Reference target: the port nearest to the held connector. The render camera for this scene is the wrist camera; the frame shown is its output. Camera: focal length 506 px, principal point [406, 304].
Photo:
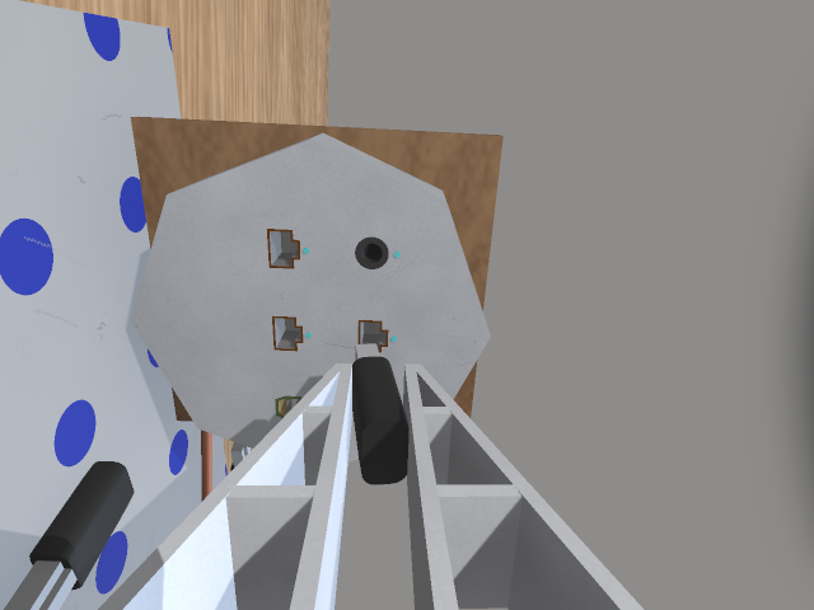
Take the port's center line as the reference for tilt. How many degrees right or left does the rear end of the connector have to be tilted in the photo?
10° left.
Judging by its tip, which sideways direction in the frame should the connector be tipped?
Right
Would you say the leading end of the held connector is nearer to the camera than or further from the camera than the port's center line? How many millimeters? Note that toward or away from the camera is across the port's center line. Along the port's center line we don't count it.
Nearer, 1.4 mm
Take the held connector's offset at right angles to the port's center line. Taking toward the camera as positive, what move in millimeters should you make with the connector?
-1.4 mm
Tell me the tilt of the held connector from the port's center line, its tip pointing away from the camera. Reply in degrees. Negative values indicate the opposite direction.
3
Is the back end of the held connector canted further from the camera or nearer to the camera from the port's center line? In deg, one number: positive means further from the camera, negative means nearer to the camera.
-3
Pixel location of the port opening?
[370, 337]
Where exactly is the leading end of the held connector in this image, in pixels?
[365, 360]
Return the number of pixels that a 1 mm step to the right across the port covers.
2.8
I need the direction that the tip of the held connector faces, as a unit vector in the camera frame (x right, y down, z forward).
[-0.17, -0.36, 0.92]
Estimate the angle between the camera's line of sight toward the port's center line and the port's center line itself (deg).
27 degrees
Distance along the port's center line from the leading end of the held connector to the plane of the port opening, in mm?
19.1 mm
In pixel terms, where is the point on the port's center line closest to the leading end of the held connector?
[365, 364]
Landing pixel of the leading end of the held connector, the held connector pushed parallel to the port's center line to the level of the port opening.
[370, 333]
